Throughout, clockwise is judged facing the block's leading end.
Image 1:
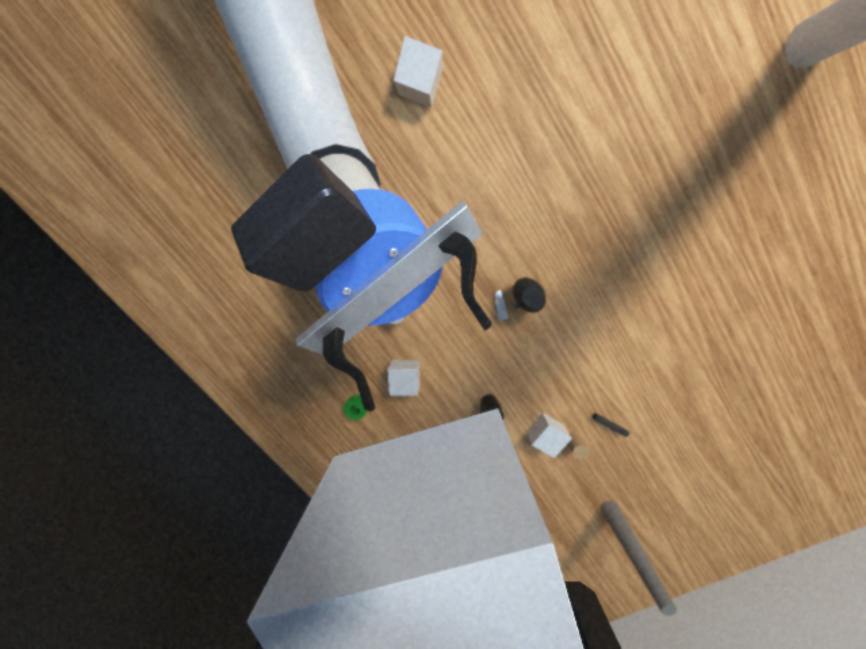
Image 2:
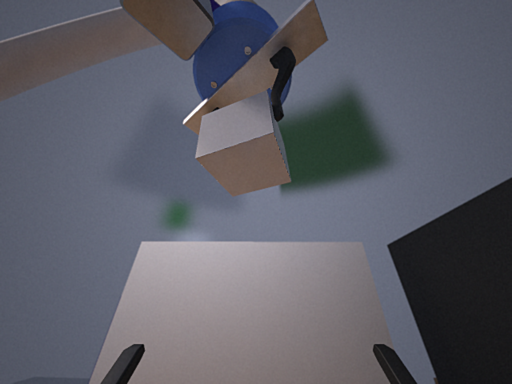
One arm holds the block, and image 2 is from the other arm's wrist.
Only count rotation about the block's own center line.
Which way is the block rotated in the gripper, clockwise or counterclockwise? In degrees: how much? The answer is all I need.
Clockwise, 18 degrees
